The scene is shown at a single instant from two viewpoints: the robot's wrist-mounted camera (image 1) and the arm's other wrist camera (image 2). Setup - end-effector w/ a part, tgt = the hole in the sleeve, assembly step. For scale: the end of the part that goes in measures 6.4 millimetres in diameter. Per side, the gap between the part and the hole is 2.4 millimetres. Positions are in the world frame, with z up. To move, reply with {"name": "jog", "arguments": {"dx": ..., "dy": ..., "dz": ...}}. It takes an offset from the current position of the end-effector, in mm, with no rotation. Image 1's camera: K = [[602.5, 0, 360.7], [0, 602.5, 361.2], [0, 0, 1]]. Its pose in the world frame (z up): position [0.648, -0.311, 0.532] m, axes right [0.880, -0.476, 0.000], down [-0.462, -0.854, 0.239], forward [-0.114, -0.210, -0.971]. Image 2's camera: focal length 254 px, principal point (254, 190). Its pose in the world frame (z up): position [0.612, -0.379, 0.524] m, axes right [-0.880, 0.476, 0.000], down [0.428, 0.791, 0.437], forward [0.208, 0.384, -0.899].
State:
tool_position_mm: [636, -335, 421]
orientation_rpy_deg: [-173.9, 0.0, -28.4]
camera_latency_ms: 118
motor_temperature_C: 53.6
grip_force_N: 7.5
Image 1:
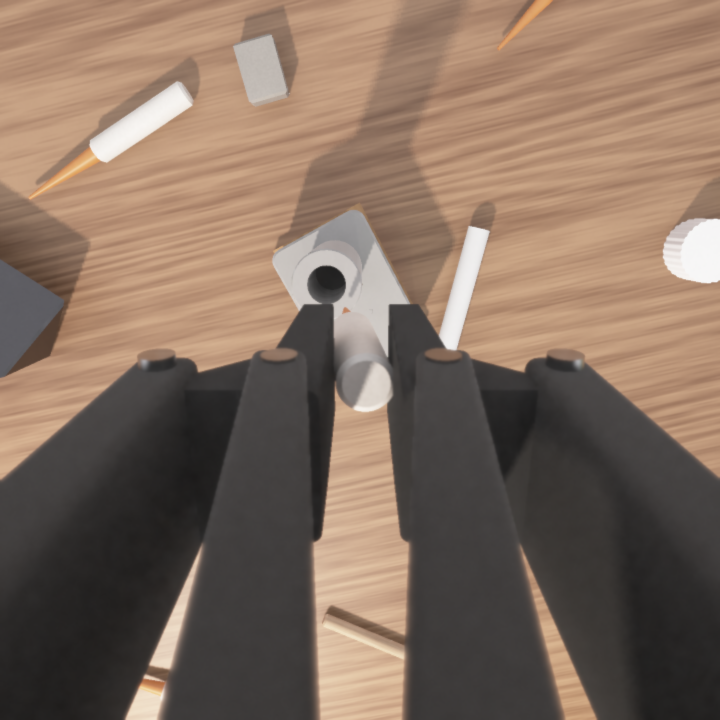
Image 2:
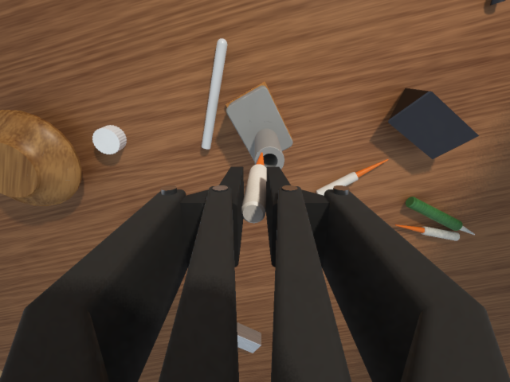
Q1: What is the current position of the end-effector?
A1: [636, -335, 421]

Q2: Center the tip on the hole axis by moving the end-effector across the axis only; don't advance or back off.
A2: {"name": "jog", "arguments": {"dx": -2, "dy": 8, "dz": 0}}

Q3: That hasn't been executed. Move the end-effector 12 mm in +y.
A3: {"name": "jog", "arguments": {"dx": 0, "dy": 12, "dz": 0}}
